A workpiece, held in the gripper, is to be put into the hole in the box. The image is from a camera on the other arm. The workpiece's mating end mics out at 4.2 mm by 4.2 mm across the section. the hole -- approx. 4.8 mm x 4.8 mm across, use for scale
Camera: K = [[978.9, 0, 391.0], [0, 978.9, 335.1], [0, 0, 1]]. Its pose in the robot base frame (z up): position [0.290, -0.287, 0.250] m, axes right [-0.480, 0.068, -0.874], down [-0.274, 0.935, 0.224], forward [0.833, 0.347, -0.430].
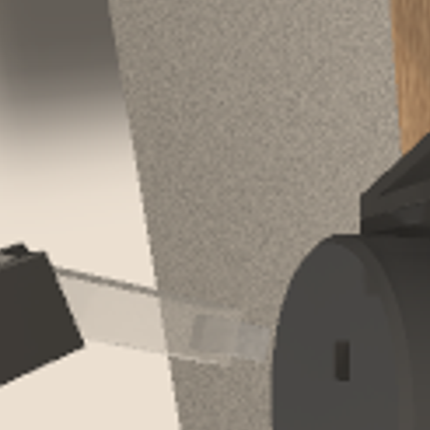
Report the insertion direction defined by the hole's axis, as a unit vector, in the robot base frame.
[-0.05, 0.22, -0.97]
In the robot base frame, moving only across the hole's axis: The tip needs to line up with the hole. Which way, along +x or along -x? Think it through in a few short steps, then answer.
Move toward the bottom of the picture ≈ 2.1 mm, along [-0.29, 0.93, 0.22]
Move to the far side ≈ -2.3 mm, along [0.96, 0.30, 0.02]
x: 2.1 × -0.29 + -2.3 × 0.96 = -2.8 mm
So: -x
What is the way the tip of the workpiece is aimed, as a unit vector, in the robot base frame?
[-0.07, 0.41, -0.91]
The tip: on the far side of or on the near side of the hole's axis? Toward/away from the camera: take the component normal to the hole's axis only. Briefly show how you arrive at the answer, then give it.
Tip at (261,344), hole at (341,360)
Gap along the axis ≈ 9.8 mm
Pushed straight in, it lands at (334,344)
Its miss has a component of 7.3 px to the far side
Scale that way ≈ 3.16 px/mm
Offset = 7.3 / 3.16 = 2.3 mm
So: Far side
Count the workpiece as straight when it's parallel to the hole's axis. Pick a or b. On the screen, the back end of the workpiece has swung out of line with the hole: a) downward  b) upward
b
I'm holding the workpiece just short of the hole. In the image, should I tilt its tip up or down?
Up
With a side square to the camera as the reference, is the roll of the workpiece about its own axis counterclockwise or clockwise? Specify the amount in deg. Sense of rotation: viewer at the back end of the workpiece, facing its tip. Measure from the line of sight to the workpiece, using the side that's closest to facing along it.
Hard to tell from this view: somewhere between 27° clockwise and 21° counterclockwise. I'd look again from closer, or from another side.
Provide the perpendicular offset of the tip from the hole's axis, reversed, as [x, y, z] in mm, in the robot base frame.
[-2.8, 1.2, 0.4]
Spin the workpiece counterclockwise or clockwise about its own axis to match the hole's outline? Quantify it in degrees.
Unclear from this view: somewhere between 6° clockwise and 42° counterclockwise. A closer look or another angle would help.
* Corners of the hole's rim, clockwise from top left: (334,341), (349,341), (349,380), (334,378)
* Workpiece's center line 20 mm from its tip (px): (100,311)
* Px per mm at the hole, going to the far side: 3.2
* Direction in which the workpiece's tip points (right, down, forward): [0.86, 0.20, 0.48]
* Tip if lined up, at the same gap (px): (268,361)
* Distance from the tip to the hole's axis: 3.1 mm
